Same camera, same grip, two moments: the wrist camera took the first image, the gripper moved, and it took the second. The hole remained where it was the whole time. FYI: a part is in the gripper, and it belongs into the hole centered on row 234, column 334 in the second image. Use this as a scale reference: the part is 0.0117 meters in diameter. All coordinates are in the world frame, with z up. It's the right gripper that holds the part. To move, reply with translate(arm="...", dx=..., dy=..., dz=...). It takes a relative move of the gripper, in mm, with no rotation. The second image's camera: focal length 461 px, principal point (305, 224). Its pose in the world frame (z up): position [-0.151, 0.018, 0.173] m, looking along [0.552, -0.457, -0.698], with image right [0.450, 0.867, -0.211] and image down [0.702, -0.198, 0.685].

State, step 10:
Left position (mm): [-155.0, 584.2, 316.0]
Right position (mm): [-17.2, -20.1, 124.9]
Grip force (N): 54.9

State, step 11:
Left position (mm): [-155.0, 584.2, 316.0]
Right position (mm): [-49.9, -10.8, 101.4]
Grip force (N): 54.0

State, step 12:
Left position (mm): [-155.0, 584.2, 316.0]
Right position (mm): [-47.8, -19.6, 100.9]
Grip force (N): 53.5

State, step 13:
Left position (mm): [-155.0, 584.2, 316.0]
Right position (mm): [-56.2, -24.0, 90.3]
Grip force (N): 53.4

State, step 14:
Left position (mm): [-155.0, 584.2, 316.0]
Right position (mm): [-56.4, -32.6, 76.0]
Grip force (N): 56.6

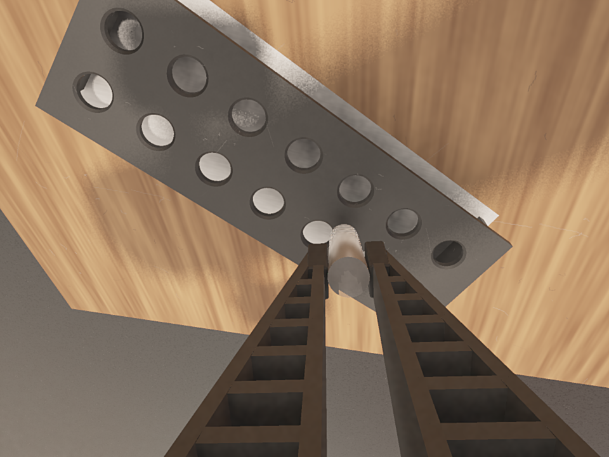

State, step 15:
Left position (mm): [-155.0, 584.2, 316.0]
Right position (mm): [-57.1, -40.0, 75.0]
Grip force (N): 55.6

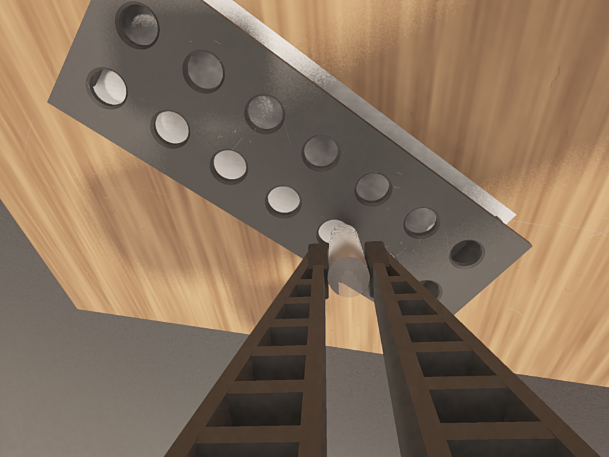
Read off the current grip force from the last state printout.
55.6 N

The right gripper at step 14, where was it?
[-56.4, -32.6, 76.0]

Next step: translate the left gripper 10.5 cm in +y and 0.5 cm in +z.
translate(arm="left", dx=0.0, dy=105.0, dz=5.0)
